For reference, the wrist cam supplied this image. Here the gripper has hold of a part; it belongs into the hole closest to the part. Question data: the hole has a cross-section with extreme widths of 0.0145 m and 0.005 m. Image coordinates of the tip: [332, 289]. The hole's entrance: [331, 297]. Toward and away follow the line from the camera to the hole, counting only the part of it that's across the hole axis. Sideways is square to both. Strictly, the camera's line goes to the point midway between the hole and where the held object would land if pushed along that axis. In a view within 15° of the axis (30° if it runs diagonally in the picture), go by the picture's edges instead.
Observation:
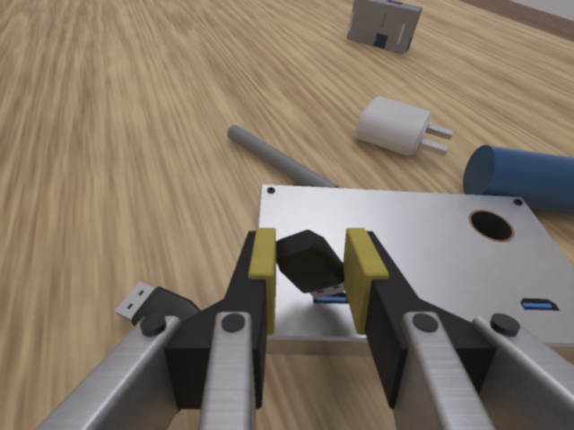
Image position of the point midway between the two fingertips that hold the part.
[309, 254]

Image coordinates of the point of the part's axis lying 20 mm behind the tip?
[307, 261]

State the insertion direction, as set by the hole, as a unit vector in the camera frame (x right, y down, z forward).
[-0.06, 0.67, 0.74]

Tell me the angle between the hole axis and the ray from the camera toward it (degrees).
30°

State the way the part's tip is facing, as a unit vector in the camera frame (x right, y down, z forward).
[0.49, 0.60, 0.63]

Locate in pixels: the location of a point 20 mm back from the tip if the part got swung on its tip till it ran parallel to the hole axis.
[343, 257]

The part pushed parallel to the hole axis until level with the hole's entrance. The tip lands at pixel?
[329, 297]

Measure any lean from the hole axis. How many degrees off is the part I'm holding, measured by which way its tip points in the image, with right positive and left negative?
31°

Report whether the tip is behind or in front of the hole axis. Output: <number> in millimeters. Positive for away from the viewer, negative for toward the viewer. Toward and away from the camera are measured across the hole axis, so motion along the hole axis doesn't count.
-0.5
